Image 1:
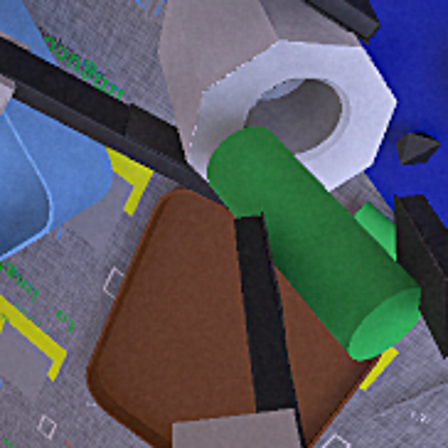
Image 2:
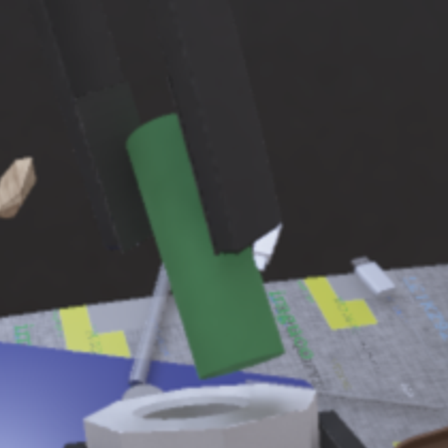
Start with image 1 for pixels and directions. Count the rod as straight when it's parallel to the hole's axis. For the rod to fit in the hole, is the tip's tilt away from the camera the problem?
No
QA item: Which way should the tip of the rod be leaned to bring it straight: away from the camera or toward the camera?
The tip should be leaned 6° away from the camera.
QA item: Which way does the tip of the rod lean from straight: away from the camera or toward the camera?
The tip leans 6° toward the camera.
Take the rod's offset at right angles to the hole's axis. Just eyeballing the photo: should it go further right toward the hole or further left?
It should go further right.
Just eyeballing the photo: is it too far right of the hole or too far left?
It's too far left.
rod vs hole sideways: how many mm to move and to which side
16.3 mm, right
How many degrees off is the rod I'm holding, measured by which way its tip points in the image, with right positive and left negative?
-16°
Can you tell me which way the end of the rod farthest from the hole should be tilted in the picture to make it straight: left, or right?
Left
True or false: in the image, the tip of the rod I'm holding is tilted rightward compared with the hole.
False
